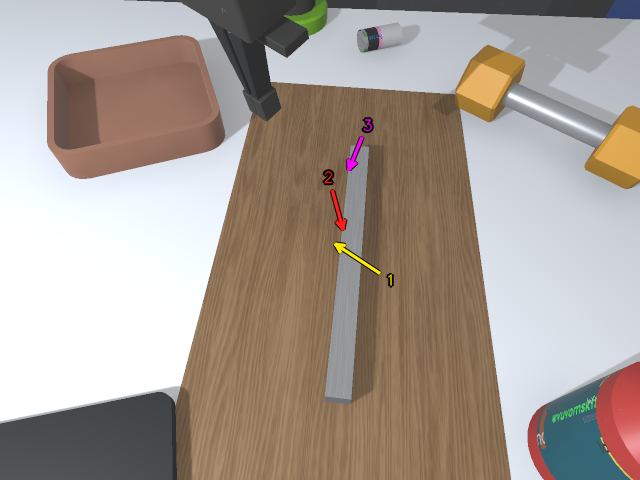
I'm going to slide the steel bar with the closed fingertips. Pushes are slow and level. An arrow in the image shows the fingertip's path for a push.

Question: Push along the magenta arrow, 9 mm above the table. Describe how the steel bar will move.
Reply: It slides along with almost no turn.
